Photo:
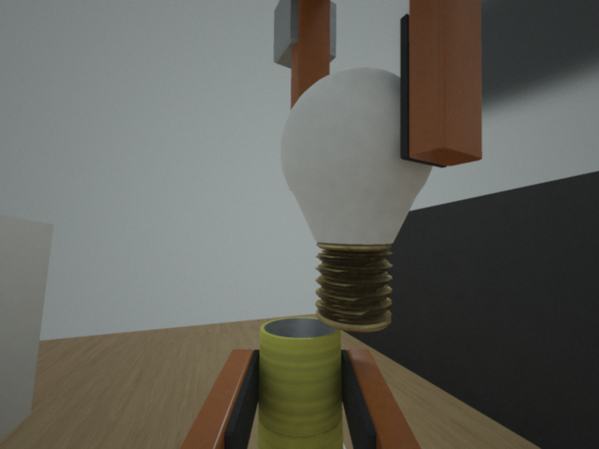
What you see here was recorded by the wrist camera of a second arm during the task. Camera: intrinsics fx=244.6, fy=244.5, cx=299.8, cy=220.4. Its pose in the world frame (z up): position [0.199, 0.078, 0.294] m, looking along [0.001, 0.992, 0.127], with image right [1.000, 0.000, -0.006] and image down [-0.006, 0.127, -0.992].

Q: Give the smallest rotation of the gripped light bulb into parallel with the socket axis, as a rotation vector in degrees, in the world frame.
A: [-7, -1, 0]

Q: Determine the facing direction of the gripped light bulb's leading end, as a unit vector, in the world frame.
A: [-0.02, 0.10, -0.99]

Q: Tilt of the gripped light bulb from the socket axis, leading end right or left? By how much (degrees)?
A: Left, 1°

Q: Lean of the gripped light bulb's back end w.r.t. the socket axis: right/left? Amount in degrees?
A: Right, 1°

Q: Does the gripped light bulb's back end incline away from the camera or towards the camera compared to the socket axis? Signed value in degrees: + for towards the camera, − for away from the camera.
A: 7

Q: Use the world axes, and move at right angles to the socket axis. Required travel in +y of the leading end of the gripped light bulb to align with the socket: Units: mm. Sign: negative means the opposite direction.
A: 8

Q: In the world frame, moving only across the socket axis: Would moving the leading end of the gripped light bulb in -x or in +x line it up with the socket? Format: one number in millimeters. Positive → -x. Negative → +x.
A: 18

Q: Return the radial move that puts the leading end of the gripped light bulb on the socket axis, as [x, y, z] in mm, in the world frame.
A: [-17.9, 8.3, -0.1]

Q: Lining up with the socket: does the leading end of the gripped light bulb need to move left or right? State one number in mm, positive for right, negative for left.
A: -19

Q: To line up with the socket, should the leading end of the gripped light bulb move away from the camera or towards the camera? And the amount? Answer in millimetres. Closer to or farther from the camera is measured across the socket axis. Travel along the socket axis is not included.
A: Away, 7 mm
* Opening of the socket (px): [300, 326]
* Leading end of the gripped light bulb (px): [352, 317]
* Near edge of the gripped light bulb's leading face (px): [356, 332]
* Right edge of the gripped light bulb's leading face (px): [387, 319]
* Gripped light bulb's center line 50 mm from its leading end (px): [353, 172]
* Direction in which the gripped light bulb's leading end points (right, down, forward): [-0.01, 1.00, -0.02]
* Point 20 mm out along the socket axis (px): [300, 271]
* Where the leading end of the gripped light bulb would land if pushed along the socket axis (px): [352, 333]
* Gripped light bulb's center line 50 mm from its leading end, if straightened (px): [348, 177]
